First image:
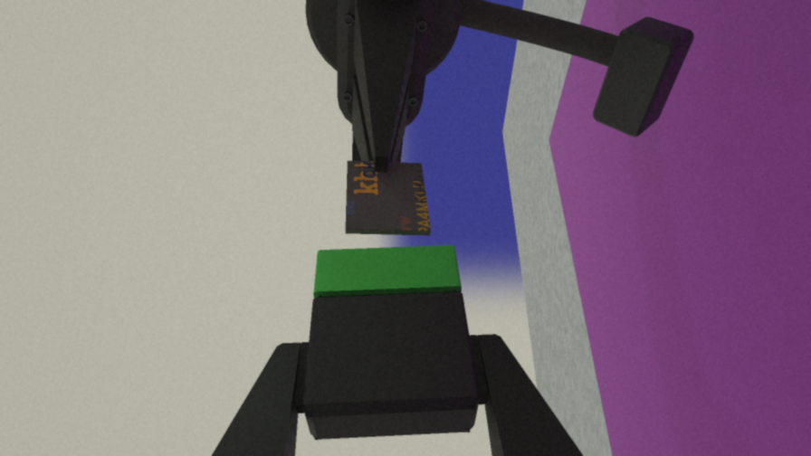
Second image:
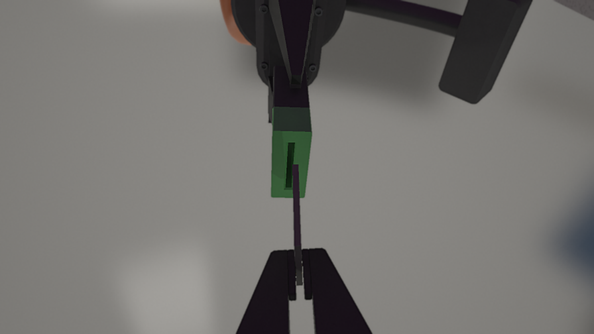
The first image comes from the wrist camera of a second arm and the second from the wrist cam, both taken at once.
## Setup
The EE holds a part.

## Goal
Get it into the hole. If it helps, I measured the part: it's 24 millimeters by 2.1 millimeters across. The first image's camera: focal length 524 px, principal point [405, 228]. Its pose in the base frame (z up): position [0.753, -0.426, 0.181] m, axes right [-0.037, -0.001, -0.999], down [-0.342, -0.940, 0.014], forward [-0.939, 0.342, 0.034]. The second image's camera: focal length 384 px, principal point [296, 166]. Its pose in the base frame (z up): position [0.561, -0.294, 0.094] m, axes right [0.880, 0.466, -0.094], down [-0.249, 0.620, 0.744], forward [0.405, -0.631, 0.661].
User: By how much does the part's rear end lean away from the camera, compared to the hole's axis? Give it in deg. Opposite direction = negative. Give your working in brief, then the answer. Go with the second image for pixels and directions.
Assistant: If it were straight, the part would be seen about 49° from end-on
It's seen about 49° from end-on
Its rear end leans 49 - 49 = 0°
=> 0

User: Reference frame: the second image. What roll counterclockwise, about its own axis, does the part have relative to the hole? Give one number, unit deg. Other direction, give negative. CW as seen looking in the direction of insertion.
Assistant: 5

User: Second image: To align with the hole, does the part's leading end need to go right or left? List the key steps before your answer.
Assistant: Leading end at [296, 187], hole at [289, 167]
Gap along the axis ≈ 10.4 mm
Pushed straight in, it lands at [295, 166]
Its miss has a component of 5.8 px right
Scale that way ≈ 2.64 px/mm
Offset = 5.8 / 2.64 = 2.2 mm
=> Left

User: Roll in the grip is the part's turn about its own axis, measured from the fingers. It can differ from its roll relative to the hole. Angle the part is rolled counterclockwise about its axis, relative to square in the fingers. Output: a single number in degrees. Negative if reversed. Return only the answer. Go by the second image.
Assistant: 0

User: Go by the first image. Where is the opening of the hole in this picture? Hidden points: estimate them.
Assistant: [387, 265]

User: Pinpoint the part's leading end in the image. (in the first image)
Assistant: [388, 232]

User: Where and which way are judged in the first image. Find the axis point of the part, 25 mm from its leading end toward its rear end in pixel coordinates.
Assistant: [385, 177]

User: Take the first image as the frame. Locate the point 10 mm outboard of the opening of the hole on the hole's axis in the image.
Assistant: [386, 239]

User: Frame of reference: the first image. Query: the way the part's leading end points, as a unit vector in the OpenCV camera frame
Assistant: [0.06, 0.69, -0.72]

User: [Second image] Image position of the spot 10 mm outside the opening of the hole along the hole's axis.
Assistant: [290, 187]

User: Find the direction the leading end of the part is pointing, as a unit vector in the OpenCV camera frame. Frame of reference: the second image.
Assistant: [-0.02, -0.72, 0.69]

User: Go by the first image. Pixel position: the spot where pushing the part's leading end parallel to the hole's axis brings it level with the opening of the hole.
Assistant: [389, 260]
